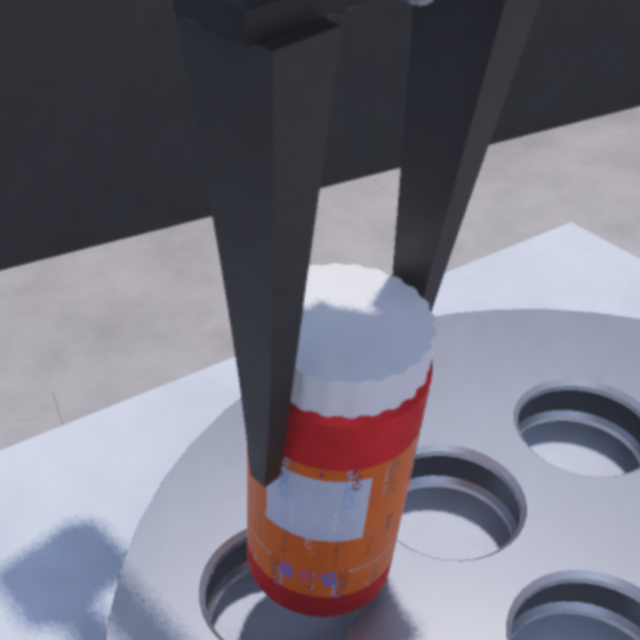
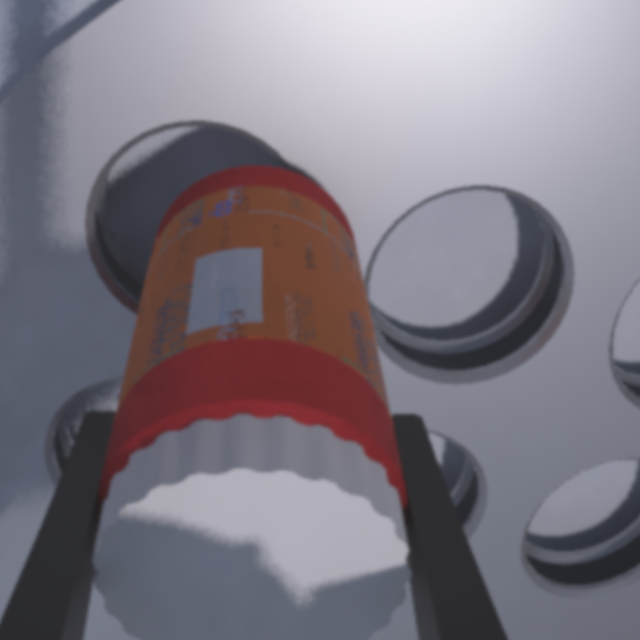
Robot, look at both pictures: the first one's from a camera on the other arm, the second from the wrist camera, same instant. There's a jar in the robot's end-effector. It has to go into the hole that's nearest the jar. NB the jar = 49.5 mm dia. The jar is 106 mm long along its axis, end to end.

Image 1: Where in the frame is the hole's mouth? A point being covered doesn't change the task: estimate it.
(282, 586)
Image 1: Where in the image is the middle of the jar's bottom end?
(318, 554)
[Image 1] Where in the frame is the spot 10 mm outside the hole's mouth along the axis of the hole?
(281, 568)
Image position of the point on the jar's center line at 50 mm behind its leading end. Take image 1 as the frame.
(328, 461)
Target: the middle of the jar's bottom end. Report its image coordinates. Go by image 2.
(255, 255)
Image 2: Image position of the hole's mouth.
(198, 231)
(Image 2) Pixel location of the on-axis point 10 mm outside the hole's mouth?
(195, 246)
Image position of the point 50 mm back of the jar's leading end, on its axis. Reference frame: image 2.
(253, 371)
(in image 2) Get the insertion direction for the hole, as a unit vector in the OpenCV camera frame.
[-0.01, -0.21, 0.98]
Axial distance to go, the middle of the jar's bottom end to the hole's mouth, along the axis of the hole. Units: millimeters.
7.1 mm
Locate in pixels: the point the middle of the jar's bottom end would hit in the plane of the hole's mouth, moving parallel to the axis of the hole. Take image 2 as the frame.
(255, 244)
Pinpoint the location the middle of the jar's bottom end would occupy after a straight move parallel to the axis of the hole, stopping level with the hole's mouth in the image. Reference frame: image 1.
(318, 567)
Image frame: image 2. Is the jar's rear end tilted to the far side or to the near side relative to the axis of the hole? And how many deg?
Far side, 5.7°
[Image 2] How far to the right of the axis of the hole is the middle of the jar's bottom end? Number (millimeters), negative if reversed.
14.6
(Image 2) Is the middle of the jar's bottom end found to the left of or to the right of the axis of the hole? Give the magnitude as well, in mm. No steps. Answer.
Right, 14.6 mm
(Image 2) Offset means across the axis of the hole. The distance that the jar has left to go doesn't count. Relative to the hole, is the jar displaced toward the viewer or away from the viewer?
Away from the viewer
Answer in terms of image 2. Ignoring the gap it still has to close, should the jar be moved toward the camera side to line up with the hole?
Yes
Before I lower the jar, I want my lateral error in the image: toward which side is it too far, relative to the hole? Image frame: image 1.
The right.
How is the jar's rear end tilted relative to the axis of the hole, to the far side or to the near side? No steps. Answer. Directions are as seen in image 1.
Near side
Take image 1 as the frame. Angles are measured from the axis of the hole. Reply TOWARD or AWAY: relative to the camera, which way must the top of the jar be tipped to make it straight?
AWAY
